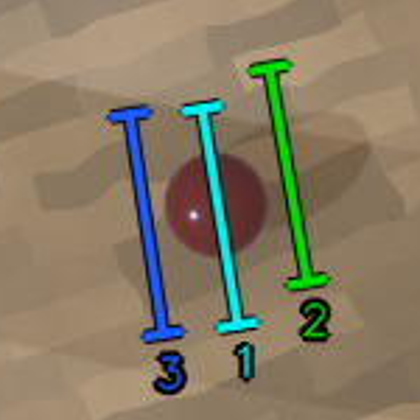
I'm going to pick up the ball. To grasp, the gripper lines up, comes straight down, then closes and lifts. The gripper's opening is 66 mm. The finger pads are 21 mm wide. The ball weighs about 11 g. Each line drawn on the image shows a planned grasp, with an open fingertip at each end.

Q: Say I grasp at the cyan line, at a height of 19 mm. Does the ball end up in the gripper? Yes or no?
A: Yes
